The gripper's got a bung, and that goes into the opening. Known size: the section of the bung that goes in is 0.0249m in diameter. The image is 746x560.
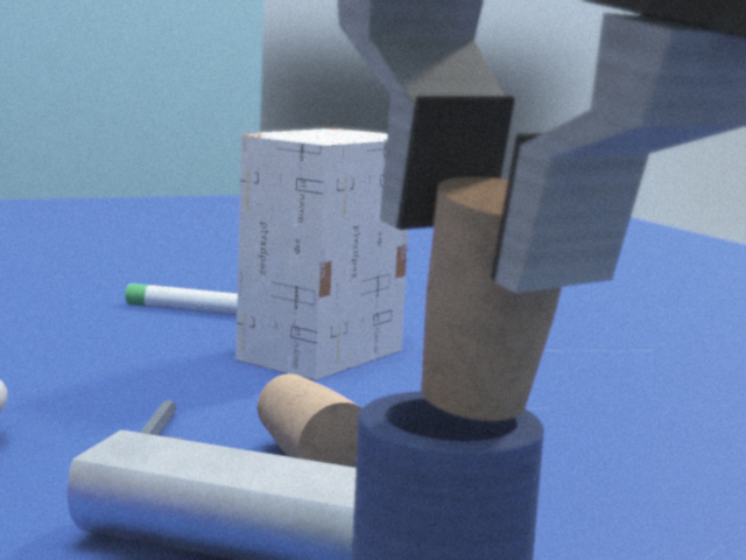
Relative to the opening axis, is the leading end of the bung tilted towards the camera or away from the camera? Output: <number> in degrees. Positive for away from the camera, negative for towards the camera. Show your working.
If it were straight, the bung would be seen about 73° from end-on
It's seen about 66° from end-on
Its rear end leans 73 - 66 = 7° towards the camera, so its leading end points away from the camera
Answer: 7
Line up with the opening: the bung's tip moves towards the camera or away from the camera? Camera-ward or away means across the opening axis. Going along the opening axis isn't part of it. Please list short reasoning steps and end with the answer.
Leading end at (473, 395), opening at (451, 418)
Gap along the axis ≈ 3.7 mm
Pushed straight in, it lands at (472, 413)
Its miss has a component of 6.4 px away from the camera
Scale that way ≈ 1.63 px/mm
Offset = 6.4 / 1.63 = 3.9 mm
Answer: towards
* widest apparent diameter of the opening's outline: 133 px
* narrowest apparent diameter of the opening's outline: 42 px
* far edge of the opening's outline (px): (453, 398)
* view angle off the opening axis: 71 deg
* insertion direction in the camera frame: [-0.05, 0.98, 0.21]
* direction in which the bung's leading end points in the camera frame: [-0.14, 0.93, 0.33]
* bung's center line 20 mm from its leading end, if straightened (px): (480, 295)
